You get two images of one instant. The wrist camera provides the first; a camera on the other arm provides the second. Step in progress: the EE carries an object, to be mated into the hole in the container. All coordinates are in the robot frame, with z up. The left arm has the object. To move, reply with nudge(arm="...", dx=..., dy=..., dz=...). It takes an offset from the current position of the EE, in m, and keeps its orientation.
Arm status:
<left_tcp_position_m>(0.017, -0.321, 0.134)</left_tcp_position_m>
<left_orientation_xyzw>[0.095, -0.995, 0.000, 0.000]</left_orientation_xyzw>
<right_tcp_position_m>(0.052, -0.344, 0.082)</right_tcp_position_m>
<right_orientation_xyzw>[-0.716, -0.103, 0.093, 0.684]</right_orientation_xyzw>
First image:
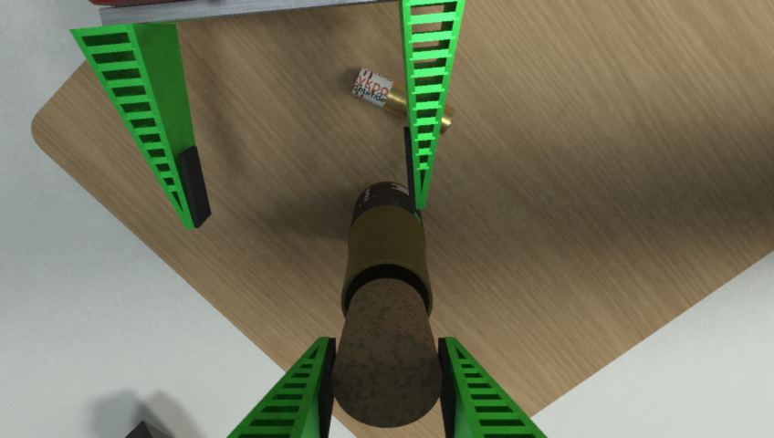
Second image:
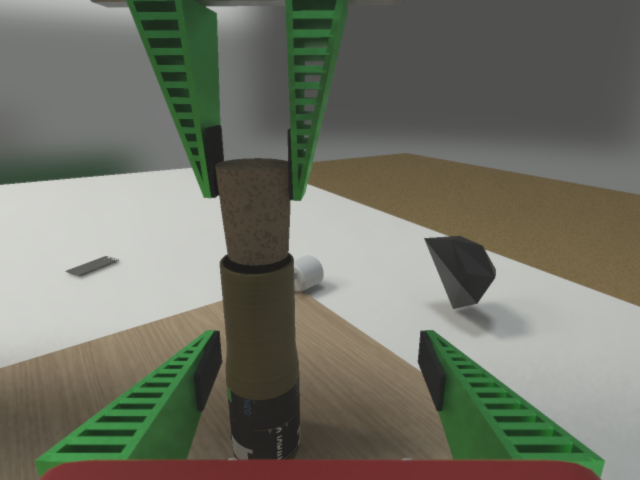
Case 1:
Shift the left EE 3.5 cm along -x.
nudge(arm="left", dx=-0.035, dy=0.000, dz=0.000)
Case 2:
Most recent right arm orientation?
[-0.716, -0.103, 0.093, 0.684]
